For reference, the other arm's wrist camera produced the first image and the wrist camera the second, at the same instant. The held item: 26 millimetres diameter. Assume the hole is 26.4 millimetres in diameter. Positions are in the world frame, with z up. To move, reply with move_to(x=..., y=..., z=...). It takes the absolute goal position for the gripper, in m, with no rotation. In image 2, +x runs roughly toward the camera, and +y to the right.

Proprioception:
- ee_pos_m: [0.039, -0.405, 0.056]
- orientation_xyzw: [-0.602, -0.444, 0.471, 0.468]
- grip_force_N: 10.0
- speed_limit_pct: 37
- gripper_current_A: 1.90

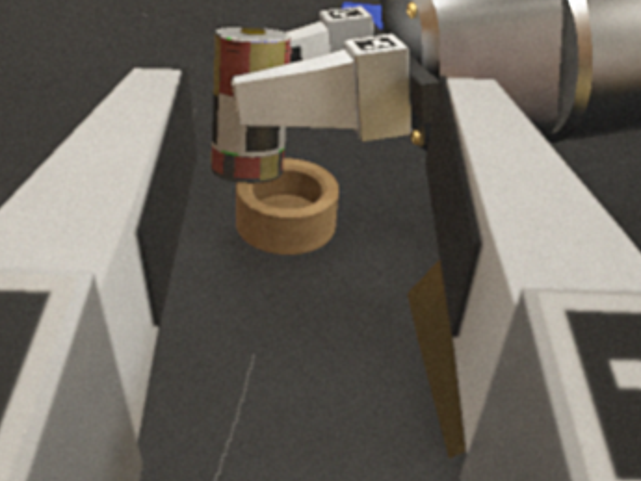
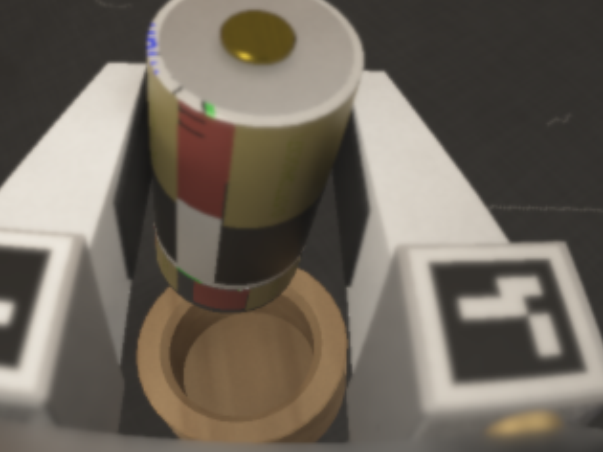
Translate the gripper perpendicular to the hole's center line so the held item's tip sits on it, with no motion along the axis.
move_to(x=0.054, y=-0.406, z=0.056)
